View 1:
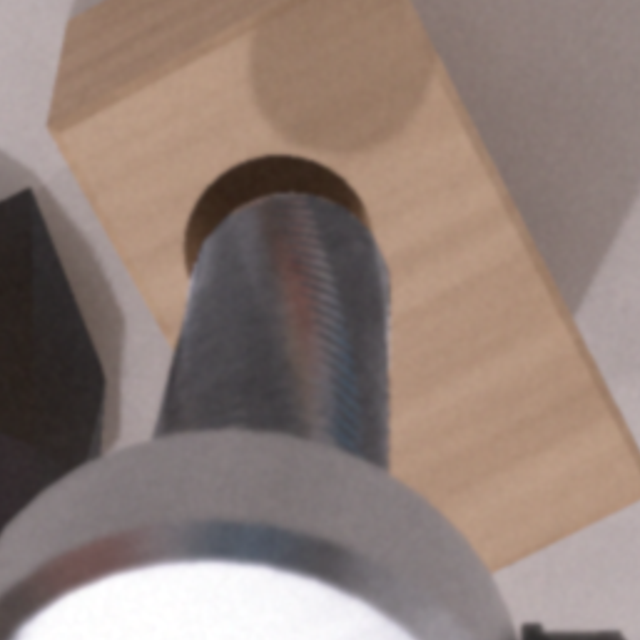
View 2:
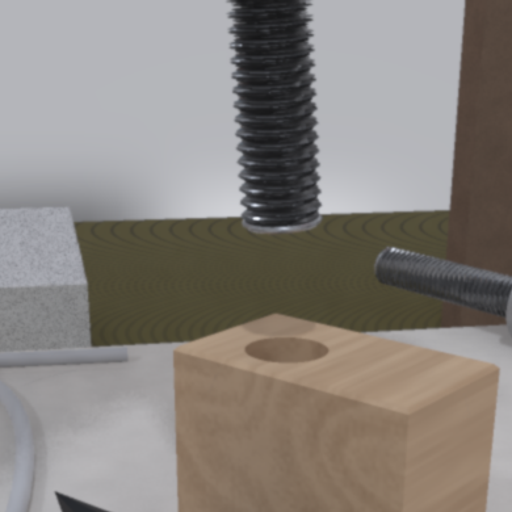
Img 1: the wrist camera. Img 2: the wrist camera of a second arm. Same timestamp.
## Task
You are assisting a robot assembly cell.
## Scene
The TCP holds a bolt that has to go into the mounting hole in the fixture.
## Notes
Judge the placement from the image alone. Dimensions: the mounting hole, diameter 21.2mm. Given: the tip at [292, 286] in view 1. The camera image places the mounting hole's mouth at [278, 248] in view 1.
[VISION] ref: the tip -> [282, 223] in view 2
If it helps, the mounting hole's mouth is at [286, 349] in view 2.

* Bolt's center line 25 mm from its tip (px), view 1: [281, 364]
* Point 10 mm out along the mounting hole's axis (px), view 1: [282, 271]
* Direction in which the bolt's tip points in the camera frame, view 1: [0.07, -0.34, 0.94]
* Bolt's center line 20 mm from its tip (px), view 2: [277, 139]
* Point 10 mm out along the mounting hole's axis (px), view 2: [287, 310]
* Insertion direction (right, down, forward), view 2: [-0.01, 0.91, 0.41]
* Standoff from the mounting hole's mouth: 30.7 mm
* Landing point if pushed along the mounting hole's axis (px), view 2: [280, 345]
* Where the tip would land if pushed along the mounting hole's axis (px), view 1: [279, 213]
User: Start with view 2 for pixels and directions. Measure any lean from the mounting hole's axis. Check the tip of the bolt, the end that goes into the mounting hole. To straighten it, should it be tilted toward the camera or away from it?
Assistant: Toward the camera
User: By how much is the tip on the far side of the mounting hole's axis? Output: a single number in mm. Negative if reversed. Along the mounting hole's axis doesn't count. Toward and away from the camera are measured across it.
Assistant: 3.6
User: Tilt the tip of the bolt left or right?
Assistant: Left
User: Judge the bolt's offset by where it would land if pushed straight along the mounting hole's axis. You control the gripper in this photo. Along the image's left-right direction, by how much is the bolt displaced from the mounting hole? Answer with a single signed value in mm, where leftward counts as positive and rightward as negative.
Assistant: +1.5 mm
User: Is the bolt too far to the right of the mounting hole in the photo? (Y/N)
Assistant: N
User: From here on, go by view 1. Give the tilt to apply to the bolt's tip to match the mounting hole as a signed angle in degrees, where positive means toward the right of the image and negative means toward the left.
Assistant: -4.9°
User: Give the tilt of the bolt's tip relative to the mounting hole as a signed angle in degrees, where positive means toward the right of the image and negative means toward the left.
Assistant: +4.9°
